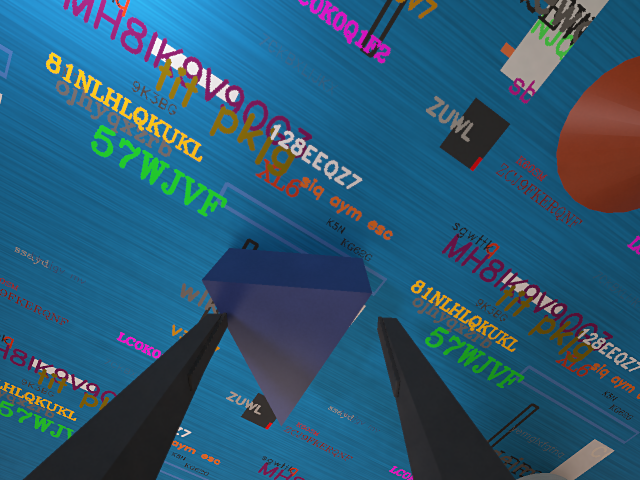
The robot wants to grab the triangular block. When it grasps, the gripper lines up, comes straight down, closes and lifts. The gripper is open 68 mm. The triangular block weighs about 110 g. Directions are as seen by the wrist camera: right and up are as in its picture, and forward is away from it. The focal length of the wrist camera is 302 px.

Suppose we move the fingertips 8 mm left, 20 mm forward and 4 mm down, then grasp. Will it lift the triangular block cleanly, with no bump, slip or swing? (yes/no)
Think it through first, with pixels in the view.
Open fingertips: [224, 316] and [354, 319]
Their height above the table: 24 mm
Way in: clear.
The fingers overlap it by 16 mm from their tips.
Width at the pads: 54 mm
Once gripped, the pads press on it about 25° from head-on.
Weight: about 110 g
Center of mass: [289, 315], 1 mm horizontally from the middle of where it's gripped
The pads can hold that.
Answer: yes
